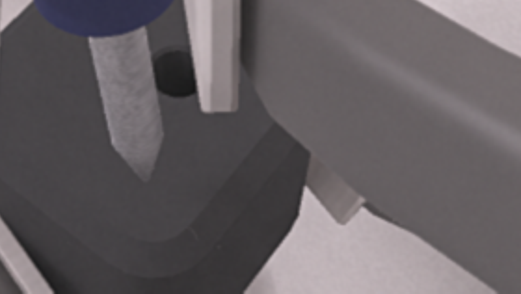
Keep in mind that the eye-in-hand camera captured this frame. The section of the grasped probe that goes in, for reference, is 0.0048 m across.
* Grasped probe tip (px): [145, 178]
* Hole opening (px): [178, 71]
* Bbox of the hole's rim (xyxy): [150, 48, 206, 95]
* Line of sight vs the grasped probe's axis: 33°
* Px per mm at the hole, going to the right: 9.5
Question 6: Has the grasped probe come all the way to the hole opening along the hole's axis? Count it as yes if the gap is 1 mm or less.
No
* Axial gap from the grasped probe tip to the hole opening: 0.40 cm
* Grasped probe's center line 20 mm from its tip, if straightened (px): [147, 59]
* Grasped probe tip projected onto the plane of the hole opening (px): [145, 199]
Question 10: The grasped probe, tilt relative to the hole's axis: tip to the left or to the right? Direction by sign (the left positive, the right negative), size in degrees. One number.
-7
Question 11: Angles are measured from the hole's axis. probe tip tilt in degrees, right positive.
7
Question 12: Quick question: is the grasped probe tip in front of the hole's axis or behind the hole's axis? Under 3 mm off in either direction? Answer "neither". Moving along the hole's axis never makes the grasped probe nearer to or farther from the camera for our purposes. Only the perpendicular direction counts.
In front
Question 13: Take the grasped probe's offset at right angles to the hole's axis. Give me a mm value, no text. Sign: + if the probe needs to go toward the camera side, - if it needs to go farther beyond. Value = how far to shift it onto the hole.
-14.8
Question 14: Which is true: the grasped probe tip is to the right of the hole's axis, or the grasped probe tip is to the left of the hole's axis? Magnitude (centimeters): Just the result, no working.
Left, 0.30 cm
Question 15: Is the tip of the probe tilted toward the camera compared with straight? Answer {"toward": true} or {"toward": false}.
{"toward": true}
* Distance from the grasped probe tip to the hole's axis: 1.51 cm
